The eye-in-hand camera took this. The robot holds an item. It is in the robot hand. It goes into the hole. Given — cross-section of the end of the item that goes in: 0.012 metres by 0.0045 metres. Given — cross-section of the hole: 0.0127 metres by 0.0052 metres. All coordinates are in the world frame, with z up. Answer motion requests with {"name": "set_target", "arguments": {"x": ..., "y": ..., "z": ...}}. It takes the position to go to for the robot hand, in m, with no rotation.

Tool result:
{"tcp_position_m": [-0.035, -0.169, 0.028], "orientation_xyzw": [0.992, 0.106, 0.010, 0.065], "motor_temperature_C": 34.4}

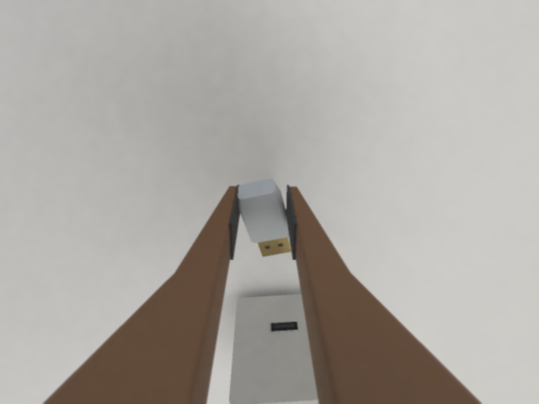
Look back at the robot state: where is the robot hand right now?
[-0.035, -0.169, 0.028]
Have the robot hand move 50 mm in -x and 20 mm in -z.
{"name": "set_target", "arguments": {"x": -0.085, "y": -0.169, "z": 0.008}}
